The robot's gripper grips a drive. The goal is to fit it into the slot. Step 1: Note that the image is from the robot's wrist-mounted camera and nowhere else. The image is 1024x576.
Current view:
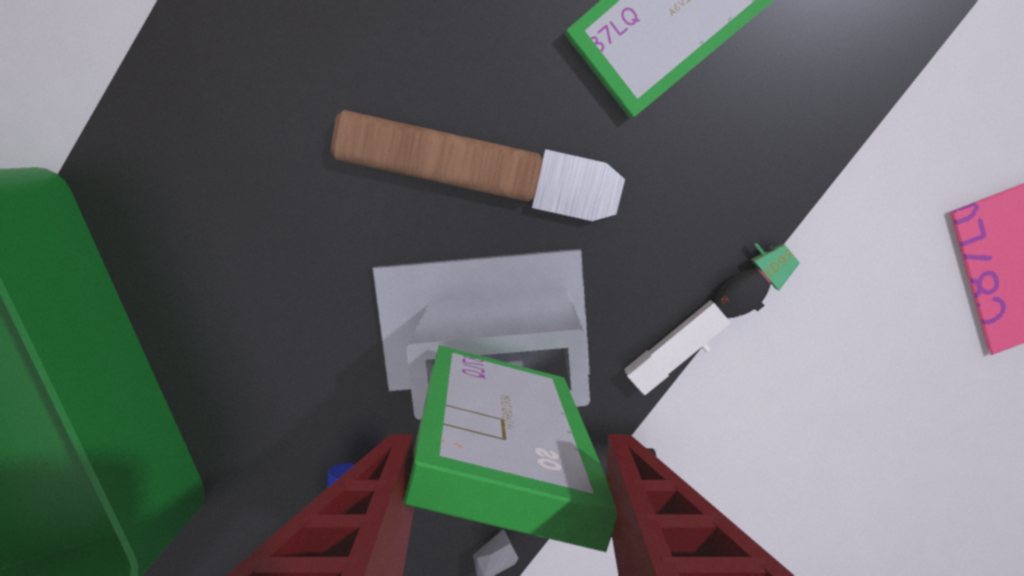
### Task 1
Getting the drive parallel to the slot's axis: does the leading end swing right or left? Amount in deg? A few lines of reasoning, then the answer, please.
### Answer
Leading end at x=498, y=374
50 mm back along its center line: x=505, y=442
If it were straight, that would be at x=494, y=448
The difference has a component of 10.9 px right
At about 4.54 px/mm, that's 10.9 / 4.54 = 2.4 mm
Its back end leans asin(2.4 / 50) = 3° that way, so its leading end points left
Final answer: right, 3 degrees

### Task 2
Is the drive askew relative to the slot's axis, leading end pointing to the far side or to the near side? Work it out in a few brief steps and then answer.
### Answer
Leading end at x=498, y=374
50 mm back along its center line: x=505, y=442
If it were straight, that would be at x=494, y=448
The difference has a component of 7.1 px to the near side
At about 4.24 px/mm, that's 7.1 / 4.24 = 1.7 mm
Its back end leans asin(1.7 / 50) = 2° that way, so its leading end points to the far side
Final answer: far side

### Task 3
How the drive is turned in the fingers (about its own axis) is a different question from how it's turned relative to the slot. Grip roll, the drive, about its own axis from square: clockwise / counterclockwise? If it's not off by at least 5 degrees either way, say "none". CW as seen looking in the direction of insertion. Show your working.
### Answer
Across its leading end, its midline runs from x=436, y=358 to x=558, y=390
Square in the fingers, that would run from x=434, y=375 to x=561, y=373
So it's rolled about 16° clockwise
Final answer: clockwise

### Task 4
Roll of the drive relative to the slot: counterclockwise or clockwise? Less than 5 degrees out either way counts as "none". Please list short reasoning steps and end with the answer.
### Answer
Across its leading end, its midline runs from x=436, y=358 to x=558, y=390
Matched to the slot, that would run from x=434, y=380 to x=560, y=368
So it's rolled about 21° clockwise
Final answer: clockwise

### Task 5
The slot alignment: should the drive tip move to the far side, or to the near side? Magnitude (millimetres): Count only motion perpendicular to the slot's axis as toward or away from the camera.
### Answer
far side, 2.2 mm

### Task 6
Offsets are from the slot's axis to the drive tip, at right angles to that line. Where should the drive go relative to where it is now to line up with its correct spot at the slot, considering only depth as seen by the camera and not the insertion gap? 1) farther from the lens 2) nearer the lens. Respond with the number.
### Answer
1
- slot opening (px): x=498, y=375
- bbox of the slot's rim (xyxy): [425, 347, 571, 402]
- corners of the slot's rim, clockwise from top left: x=425, y=359, x=568, y=347, x=571, y=390, x=430, y=402
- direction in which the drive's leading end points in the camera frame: [-0.05, -0.17, 0.98]
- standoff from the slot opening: 5.9 mm
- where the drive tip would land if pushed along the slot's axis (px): x=498, y=368
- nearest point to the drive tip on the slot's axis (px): x=498, y=381
